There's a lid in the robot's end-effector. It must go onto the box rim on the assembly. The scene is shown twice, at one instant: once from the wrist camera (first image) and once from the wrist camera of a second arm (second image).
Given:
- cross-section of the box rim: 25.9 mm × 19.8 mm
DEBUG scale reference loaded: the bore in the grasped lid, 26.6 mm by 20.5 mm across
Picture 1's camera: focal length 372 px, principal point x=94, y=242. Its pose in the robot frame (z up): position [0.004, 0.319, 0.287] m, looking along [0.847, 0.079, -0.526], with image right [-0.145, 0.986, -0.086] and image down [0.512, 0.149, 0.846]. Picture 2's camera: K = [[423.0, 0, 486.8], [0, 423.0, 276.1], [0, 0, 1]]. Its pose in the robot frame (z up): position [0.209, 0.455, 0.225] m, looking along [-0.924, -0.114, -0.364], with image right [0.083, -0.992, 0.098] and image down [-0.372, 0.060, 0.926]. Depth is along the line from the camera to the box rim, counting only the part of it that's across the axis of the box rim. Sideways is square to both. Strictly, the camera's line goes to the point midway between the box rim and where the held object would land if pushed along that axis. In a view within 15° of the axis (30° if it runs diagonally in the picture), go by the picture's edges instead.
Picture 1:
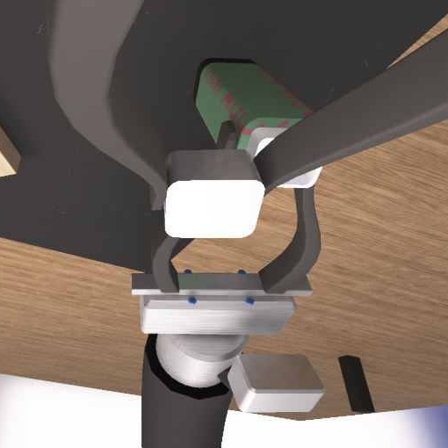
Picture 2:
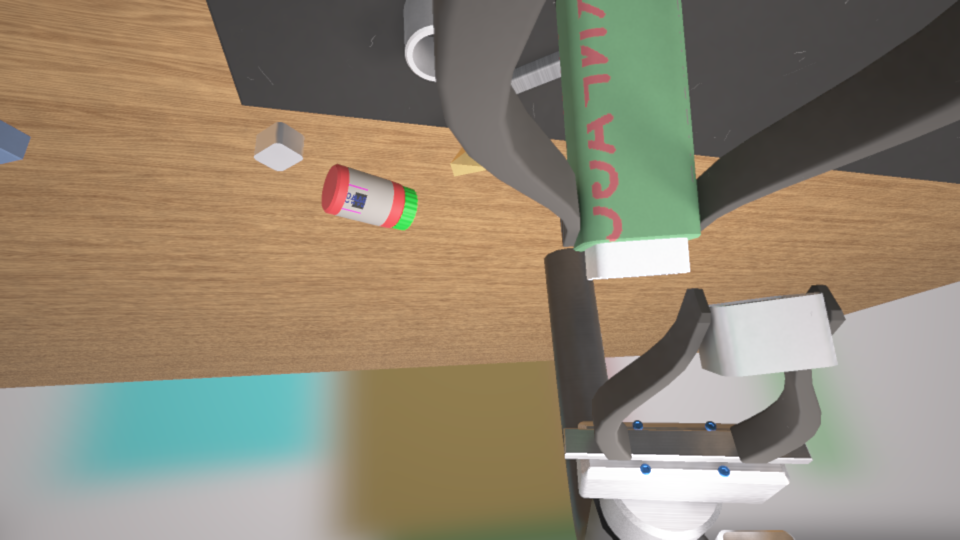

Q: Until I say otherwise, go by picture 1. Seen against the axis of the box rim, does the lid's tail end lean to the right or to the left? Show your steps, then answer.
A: Leading end at x=205, y=178
10 mm back along its center line: x=208, y=194
If it were straight, that would be at x=211, y=193
The difference has a component of 3.0 px to the left
At about 3.12 px/mm, that's 3.0 / 3.12 = 1.0 mm
Its tail end leans asin(1.0 / 10) = 6° that way, so its leading end points to the right
So: Left
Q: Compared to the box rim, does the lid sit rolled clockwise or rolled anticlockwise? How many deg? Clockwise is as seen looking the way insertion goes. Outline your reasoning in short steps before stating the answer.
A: Across its leading end, its midline runs from x=164, y=178 to x=247, y=177
Matched to the box rim, that would run from x=164, y=175 to x=246, y=181
So it's rolled about 6° anticlockwise
So: Anticlockwise, 6°
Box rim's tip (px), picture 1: x=288, y=163
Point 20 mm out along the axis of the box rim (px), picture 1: x=310, y=192
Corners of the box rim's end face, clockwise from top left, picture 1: x=260, y=137, x=334, y=139, x=312, y=188, x=245, y=186
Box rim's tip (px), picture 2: x=635, y=275
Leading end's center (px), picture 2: x=750, y=300
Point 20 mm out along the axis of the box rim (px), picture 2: x=640, y=342
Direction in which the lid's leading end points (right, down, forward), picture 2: [-0.13, -0.99, 0.10]
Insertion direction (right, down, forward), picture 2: [-0.06, -1.00, 0.04]
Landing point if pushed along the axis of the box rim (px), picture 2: x=747, y=268
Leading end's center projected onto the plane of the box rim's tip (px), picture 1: x=200, y=166
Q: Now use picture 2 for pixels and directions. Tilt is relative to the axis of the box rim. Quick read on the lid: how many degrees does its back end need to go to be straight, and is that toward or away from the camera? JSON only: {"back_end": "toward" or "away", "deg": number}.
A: {"back_end": "away", "deg": 2}
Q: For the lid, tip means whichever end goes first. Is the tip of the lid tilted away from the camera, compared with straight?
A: Yes
